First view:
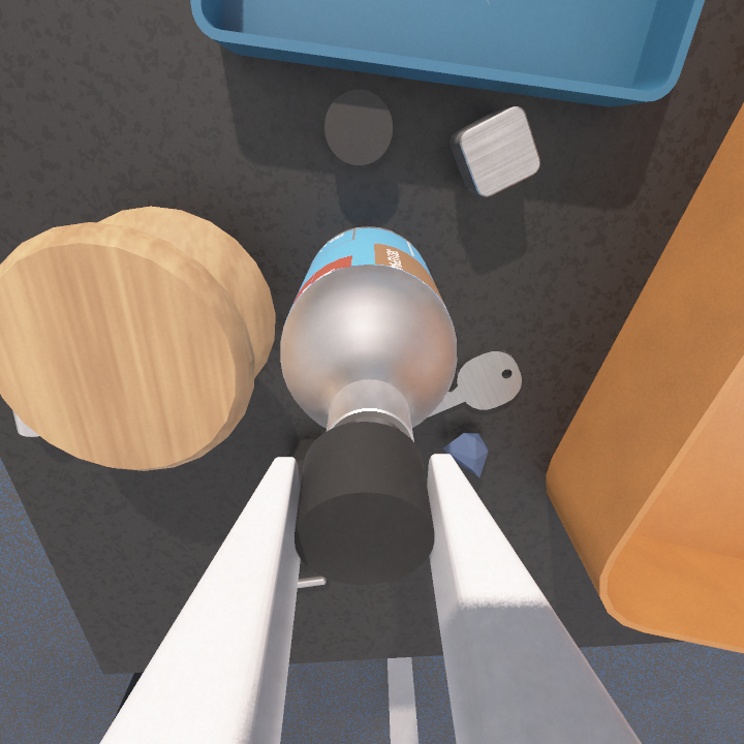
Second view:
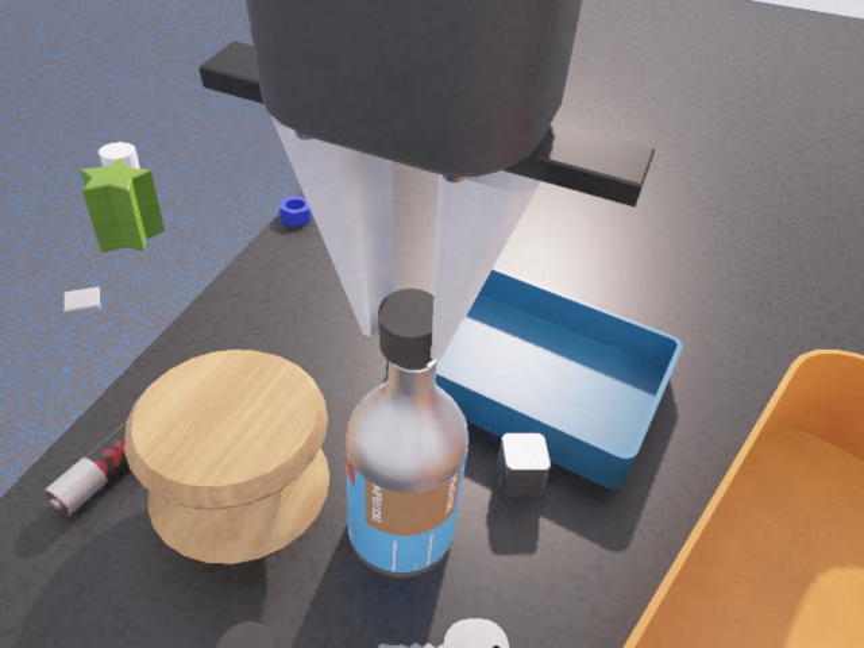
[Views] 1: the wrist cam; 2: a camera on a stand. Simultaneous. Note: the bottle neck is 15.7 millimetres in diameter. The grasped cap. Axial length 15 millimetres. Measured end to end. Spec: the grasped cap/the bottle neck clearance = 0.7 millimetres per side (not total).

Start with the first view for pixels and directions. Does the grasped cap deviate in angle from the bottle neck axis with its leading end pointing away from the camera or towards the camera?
towards
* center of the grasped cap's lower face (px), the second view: (410, 343)
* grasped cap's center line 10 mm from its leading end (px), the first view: (364, 514)
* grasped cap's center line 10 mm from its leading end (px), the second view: (410, 323)
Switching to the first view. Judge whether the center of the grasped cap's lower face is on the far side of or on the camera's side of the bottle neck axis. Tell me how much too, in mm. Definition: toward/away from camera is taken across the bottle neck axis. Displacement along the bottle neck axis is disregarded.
0.6 mm to the far side
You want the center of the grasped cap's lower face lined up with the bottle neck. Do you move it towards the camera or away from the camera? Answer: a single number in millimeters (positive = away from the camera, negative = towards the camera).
-0.6
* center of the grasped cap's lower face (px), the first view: (363, 467)
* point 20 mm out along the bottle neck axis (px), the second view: (416, 306)
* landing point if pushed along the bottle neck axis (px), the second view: (409, 354)
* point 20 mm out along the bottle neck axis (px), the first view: (370, 531)
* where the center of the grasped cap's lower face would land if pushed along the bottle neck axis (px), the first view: (363, 451)
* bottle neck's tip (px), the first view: (369, 448)
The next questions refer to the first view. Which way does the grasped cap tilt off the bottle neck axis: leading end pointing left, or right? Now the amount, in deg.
1° left
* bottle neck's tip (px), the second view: (413, 354)
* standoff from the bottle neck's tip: 4.6 mm
